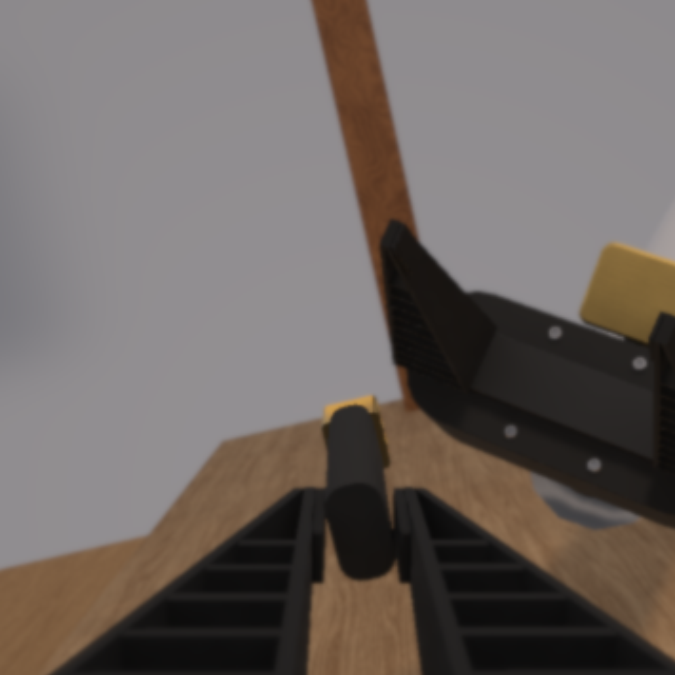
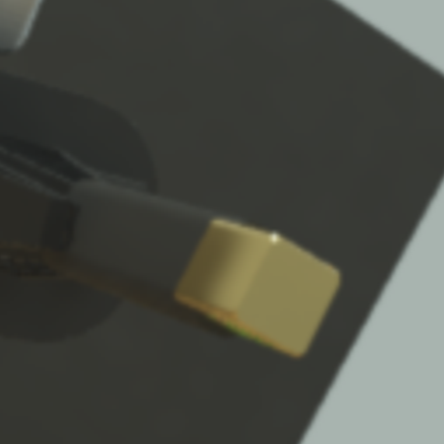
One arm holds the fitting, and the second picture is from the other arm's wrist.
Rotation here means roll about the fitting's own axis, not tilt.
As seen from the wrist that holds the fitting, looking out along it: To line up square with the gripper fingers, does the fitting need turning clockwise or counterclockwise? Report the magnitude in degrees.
Clockwise, 13.8 deg
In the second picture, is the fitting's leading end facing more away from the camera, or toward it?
Toward
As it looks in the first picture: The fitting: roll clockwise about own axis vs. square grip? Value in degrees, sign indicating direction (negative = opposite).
-13.8
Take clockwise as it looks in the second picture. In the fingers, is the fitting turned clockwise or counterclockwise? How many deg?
Clockwise, 13.8 deg
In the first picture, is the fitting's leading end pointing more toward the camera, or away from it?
Away
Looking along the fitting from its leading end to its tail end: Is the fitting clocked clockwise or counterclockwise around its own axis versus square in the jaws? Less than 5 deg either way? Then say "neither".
Clockwise
